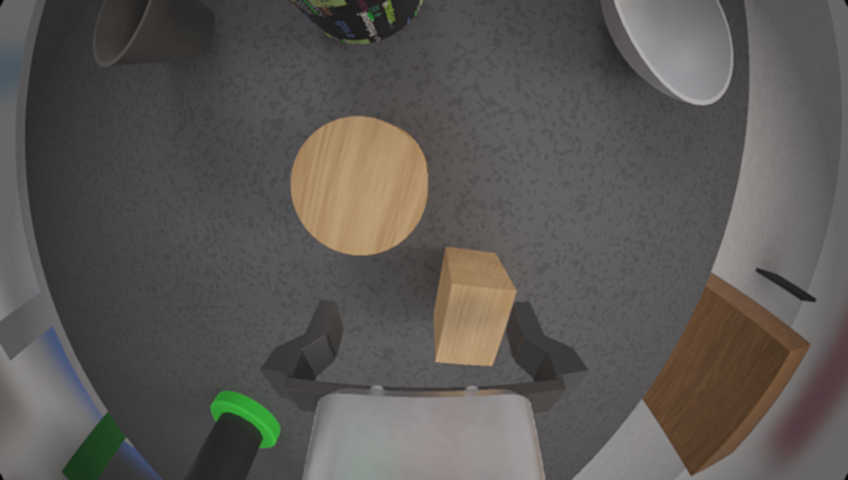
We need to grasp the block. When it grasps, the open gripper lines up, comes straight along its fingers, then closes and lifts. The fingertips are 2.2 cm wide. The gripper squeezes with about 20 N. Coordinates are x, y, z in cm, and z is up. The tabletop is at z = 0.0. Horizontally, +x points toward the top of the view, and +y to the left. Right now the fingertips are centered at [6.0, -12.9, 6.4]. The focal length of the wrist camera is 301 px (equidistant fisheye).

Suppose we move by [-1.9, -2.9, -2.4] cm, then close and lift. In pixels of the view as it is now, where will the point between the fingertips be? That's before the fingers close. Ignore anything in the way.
[472, 321]

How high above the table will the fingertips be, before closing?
4.0 cm

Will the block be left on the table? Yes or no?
No

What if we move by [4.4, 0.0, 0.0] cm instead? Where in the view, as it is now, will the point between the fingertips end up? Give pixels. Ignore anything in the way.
[424, 236]

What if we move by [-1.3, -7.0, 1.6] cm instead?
[557, 350]

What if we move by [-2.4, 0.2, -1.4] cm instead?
[421, 338]

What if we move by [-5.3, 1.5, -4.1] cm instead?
[403, 347]

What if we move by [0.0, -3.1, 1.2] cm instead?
[489, 330]

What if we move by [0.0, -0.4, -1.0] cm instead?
[431, 307]

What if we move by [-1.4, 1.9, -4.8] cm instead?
[396, 295]
